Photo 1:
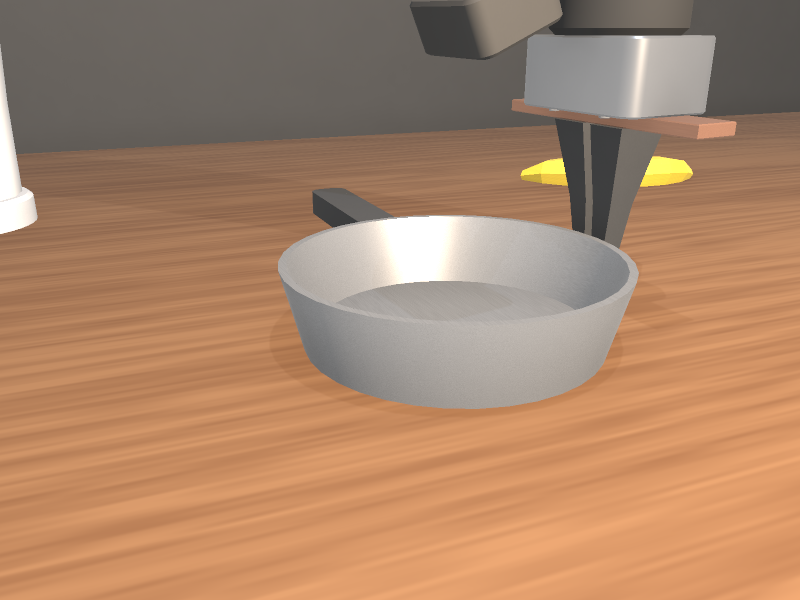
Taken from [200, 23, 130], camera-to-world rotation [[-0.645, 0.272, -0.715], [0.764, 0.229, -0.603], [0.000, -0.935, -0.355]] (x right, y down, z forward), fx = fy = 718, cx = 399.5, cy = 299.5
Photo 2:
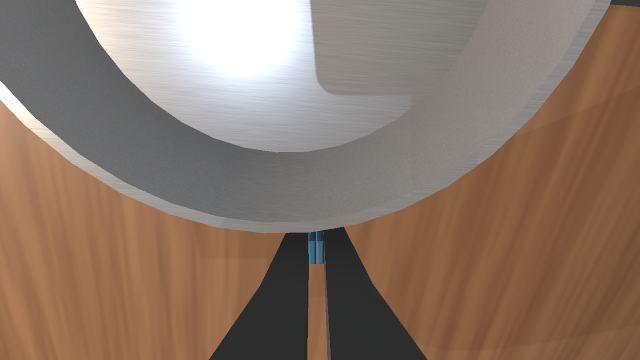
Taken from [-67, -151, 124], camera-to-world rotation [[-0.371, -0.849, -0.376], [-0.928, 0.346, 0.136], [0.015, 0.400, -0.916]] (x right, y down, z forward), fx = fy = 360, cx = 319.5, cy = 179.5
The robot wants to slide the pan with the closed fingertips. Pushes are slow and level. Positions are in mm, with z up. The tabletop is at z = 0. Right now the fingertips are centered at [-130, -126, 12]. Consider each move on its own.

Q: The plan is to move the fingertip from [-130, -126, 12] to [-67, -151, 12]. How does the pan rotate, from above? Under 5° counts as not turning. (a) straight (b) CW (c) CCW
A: a

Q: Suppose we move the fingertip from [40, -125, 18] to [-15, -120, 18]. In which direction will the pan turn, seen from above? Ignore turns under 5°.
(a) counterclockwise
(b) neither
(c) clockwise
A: a

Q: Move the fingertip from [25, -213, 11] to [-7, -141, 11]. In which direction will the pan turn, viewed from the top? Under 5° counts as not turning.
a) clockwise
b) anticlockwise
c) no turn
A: b

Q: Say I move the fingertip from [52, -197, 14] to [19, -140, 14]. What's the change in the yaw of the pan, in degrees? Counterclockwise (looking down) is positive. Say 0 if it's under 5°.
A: 18

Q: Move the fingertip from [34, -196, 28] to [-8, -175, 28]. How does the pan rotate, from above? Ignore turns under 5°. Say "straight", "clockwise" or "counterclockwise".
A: straight

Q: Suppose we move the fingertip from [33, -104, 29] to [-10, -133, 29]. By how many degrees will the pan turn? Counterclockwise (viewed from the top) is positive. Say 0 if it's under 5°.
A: 0

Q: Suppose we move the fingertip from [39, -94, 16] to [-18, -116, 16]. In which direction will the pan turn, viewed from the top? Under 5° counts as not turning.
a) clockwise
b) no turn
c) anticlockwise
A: c

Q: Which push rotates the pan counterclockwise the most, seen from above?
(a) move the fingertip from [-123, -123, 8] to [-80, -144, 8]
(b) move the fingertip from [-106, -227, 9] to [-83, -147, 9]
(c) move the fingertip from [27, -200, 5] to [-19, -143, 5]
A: (c)
